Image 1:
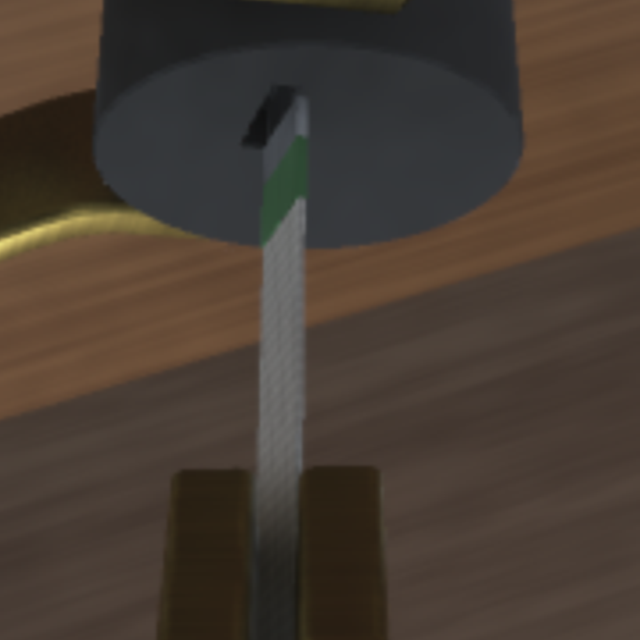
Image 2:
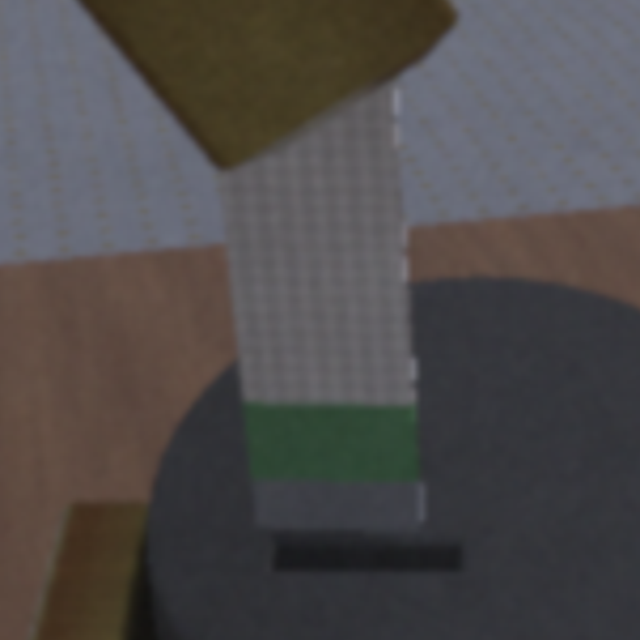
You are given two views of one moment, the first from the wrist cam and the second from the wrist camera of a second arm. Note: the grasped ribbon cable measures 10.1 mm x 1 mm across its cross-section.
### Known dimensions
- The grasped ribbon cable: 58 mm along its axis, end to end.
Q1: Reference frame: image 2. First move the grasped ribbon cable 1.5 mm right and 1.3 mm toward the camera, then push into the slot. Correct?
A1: Not yet. Roll the grasped ribbon cable 2.9° counterclockwise, as seen from its back end. Then make that move, and push it straight in.
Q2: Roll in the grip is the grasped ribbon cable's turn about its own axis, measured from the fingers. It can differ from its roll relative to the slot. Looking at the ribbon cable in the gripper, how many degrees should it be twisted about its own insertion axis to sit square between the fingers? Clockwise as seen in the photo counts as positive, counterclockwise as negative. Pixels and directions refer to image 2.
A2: -19.5°
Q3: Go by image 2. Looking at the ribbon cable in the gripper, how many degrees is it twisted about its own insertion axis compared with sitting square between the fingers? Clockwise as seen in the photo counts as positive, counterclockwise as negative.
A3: 19.5°
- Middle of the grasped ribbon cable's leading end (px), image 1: (285, 124)
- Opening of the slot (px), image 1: (269, 117)
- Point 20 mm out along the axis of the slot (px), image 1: (266, 325)
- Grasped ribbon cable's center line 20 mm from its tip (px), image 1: (281, 332)
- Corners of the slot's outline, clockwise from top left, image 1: (273, 85), (298, 89), (265, 148), (242, 145)
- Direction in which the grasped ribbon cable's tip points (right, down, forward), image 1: [-0.02, -0.78, 0.62]
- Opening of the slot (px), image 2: (366, 553)
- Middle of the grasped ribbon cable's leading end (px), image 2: (340, 523)
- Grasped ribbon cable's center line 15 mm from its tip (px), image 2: (323, 334)
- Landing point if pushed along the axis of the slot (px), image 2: (341, 540)
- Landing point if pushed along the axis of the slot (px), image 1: (285, 110)
